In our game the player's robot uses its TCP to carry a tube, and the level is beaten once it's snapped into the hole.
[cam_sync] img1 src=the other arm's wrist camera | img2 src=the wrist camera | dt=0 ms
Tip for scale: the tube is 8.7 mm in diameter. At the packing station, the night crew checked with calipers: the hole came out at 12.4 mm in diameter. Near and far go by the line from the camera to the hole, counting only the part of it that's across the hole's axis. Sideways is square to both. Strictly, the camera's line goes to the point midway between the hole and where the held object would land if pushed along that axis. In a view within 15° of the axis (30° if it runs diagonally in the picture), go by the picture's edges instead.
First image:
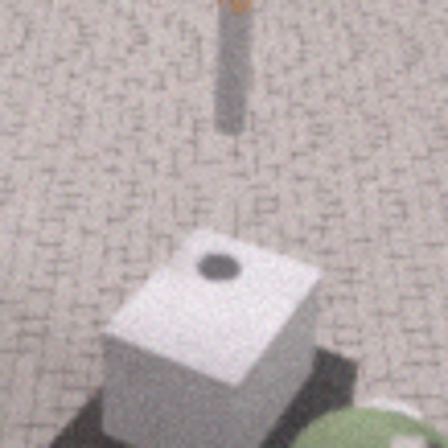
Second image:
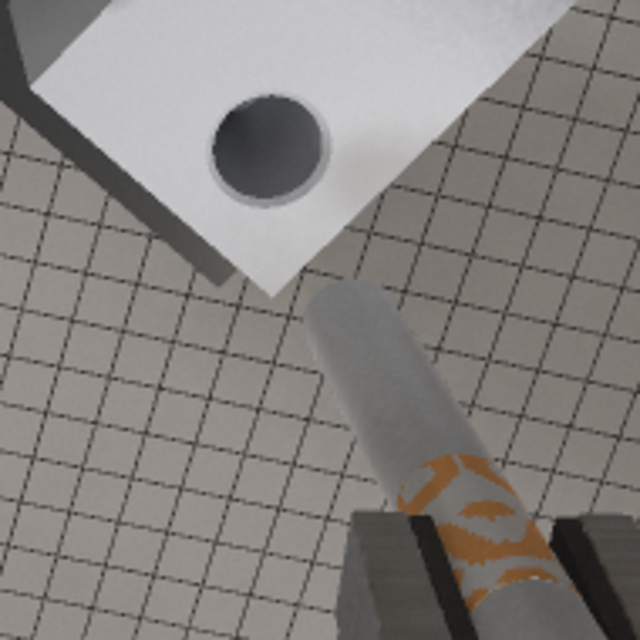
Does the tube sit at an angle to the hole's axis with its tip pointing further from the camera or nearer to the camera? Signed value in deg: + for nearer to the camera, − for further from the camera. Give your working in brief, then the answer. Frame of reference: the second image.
Tip at (347, 317)
50 mm back along its center line: (518, 620)
If it were straight, that would be at (518, 619)
The difference has a component of 0.2 px further from the camera
At about 12.71 px/mm, that's 0.2 / 12.71 = 0.0 mm
Its tail end leans asin(0.0 / 50) = 0° that way
Final answer: 0
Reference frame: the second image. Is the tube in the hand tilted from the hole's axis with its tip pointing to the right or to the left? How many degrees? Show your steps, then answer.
Tip at (347, 317)
50 mm back along its center line: (518, 620)
If it were straight, that would be at (518, 619)
The difference has a component of 0.1 px to the left
At about 14.96 px/mm, that's 0.1 / 14.96 = 0.0 mm
Its tail end leans asin(0.0 / 50) = 0° that way
Final answer: 0 degrees
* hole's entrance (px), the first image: (219, 265)
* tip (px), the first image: (229, 128)
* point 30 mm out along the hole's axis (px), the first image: (224, 174)
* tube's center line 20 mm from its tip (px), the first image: (233, 57)
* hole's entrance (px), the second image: (269, 149)
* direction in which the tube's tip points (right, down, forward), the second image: [0.00, -0.31, 0.95]
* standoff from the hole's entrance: 43.1 mm
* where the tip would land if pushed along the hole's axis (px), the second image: (259, 160)
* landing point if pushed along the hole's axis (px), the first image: (222, 262)
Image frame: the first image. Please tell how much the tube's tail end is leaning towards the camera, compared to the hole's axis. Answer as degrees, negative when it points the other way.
0
